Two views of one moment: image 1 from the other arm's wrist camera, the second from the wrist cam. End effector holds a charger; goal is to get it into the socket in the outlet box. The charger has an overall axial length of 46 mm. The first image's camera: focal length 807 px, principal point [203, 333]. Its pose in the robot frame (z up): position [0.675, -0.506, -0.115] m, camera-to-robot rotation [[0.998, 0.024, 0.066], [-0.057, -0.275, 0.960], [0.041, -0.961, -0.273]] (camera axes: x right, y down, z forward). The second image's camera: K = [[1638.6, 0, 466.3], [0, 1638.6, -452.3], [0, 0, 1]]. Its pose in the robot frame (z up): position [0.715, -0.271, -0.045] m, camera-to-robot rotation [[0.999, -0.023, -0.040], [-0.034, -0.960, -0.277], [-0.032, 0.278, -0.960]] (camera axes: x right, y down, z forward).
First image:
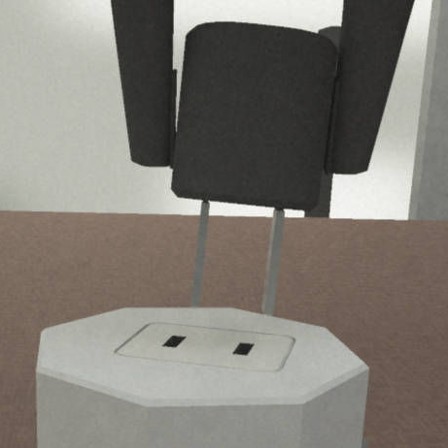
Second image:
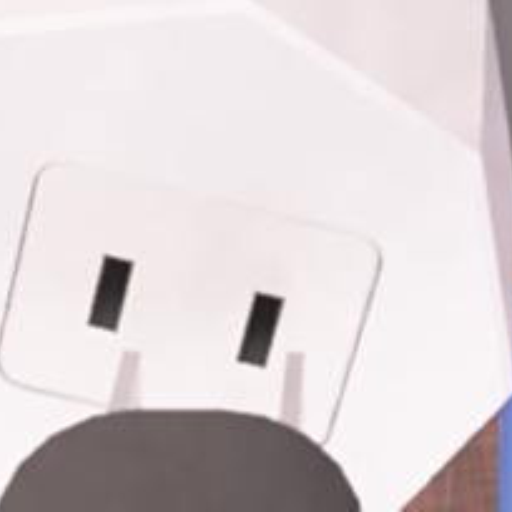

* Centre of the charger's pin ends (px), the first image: [230, 309]
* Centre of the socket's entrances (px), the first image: [208, 345]
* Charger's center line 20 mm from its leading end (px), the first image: [243, 195]
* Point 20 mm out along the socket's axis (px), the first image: [213, 233]
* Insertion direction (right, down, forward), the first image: [-0.04, 0.96, 0.27]
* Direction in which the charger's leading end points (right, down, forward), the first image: [-0.10, 0.98, 0.17]
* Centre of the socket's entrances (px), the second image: [185, 312]
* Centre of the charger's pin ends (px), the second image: [214, 383]
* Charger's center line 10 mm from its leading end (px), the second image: [198, 477]
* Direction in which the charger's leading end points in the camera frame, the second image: [-0.03, -0.18, 0.98]
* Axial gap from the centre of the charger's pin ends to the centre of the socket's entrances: 0.007 m
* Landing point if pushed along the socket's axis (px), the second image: [229, 320]
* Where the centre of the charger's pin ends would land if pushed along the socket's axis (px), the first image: [228, 346]

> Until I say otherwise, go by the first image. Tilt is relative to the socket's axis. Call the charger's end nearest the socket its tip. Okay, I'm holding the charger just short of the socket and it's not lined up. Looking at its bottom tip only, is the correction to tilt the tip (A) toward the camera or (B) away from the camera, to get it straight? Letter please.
B

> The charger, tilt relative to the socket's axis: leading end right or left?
Left

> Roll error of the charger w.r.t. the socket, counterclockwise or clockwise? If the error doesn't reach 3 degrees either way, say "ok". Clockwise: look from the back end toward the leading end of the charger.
Counterclockwise

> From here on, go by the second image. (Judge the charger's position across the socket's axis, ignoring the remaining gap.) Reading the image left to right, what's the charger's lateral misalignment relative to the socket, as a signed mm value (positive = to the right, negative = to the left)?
+4 mm

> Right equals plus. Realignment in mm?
-4 mm
